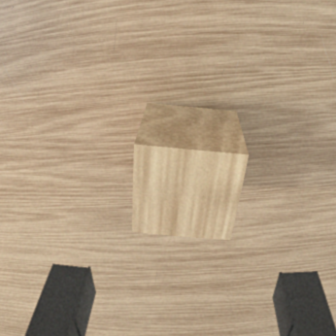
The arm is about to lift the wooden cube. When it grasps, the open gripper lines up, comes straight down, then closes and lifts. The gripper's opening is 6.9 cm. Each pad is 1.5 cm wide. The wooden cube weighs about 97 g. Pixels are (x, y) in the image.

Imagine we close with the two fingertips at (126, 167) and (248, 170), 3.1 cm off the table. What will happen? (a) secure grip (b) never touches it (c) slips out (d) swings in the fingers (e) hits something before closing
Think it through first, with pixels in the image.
Way in: clear.
The fingers overlap it by 2.4 cm from their tips.
Width at the pads: 5.5 cm
Once gripped, the pads press on it about 5° from head-on.
Weight: about 97 g
Center of mass: (187, 168), 0.2 cm horizontally from the middle of where it's gripped
The pads can hold that.
Answer: a
